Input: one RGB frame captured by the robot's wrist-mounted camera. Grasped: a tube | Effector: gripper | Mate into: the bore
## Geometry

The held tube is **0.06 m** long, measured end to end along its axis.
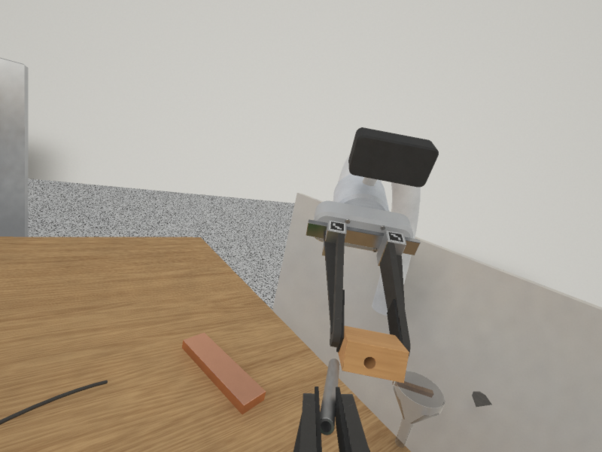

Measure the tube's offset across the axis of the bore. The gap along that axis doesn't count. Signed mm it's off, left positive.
19 mm
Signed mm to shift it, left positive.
-19 mm
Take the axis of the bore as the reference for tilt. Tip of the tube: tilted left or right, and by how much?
Right by 6°
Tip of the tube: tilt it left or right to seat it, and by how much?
Left by 6°
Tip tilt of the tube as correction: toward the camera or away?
As correction, the tip should be tilted 6° toward the camera.
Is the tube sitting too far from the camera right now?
No
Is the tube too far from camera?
No
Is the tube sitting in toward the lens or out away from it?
in
